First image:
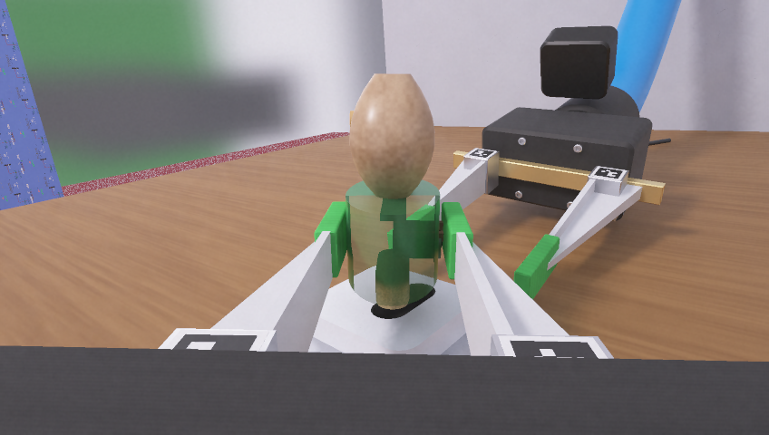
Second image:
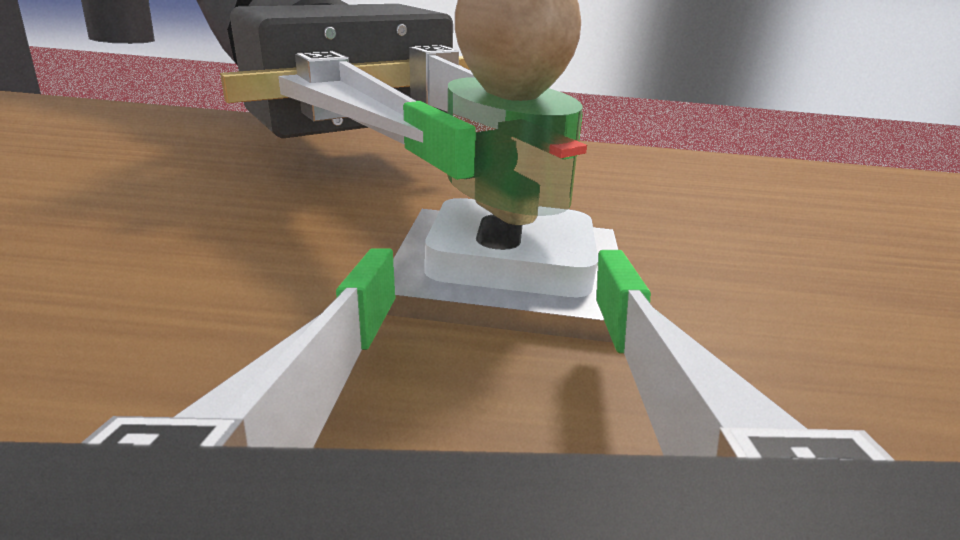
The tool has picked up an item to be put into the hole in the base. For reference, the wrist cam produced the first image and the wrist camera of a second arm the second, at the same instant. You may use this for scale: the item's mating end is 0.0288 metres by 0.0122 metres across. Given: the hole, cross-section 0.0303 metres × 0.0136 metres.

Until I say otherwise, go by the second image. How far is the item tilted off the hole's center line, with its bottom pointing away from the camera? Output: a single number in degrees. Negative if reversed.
3
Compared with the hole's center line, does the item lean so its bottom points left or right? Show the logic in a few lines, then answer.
Bottom at [504, 209]
50 mm back along its center line: [513, 57]
If it were straight, that would be at [520, 56]
The difference has a component of 6.5 px left
At about 3.28 px/mm, that's 6.5 / 3.28 = 2.0 mm
Its back end leans asin(2.0 / 50) = 2° that way, so its bottom points right
Answer: right
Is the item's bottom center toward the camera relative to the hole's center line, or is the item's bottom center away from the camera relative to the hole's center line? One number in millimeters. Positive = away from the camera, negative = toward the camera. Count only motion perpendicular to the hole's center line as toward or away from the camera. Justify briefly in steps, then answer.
The second image: bottom at [504, 209], hole at [500, 230]
The first image: bottom at [393, 291], hole at [404, 299]
Let g be the gap along the axis, d the offset away from the second image's camera, and s the offset to the right in the second image
s ≈ 0.9 mm
In the second image it looks 7.4 mm out along the axis: 0.92 g + 0.38 d = 7.4
In the first image it looks 3.3 mm out along the axis: 0.88 g - 0.37 d + 0.3 s = 3.3
Solving: g = 5.8 mm, d = 5.5 mm
Answer: 5.5
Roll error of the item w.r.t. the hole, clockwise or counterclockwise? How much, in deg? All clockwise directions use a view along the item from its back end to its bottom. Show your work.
Across its bottom, its midline runs from [490, 212] to [518, 206]
Matched to the hole, that would run from [488, 208] to [521, 210]
So it's rolled about 39° counterclockwise
Answer: 39° counterclockwise
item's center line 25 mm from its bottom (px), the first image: [393, 229]
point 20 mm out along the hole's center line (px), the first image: [401, 252]
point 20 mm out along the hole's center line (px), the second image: [505, 174]
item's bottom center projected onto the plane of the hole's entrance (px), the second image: [503, 225]
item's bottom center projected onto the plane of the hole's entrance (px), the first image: [394, 304]
